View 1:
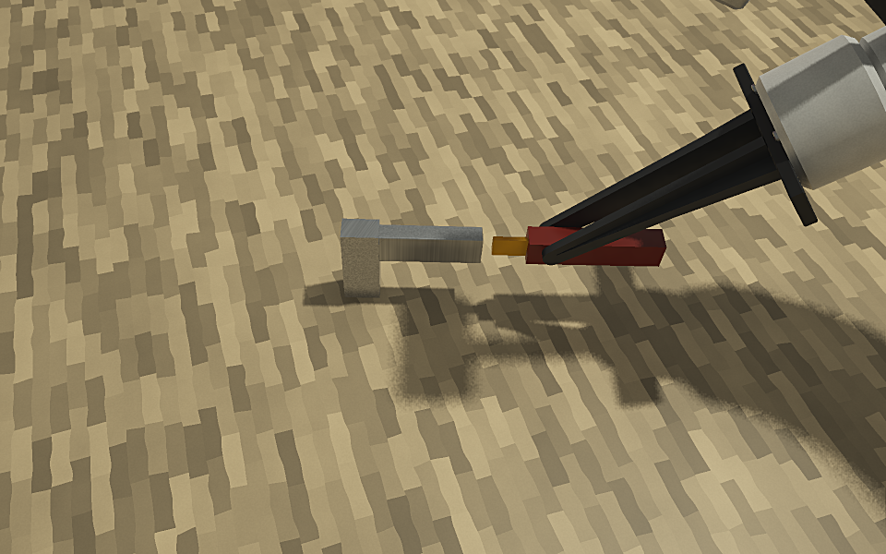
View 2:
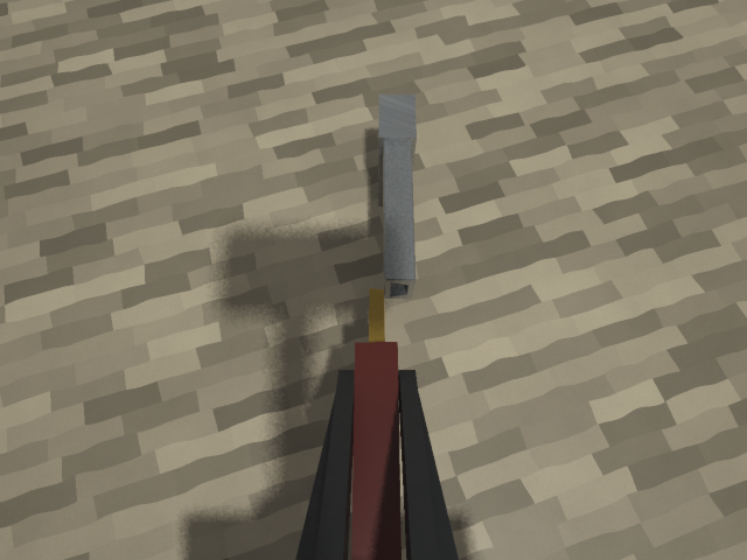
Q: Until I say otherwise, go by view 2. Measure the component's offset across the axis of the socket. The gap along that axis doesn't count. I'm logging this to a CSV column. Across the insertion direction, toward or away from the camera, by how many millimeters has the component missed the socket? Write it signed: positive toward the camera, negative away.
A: 8.8
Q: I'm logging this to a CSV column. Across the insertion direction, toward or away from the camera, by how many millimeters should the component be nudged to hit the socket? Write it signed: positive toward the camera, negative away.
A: -8.8
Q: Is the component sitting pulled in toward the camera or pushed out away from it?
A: Pulled in toward the camera, 8.8 mm.
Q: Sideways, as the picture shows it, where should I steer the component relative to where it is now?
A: Further right
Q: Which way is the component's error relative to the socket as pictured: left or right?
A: Left
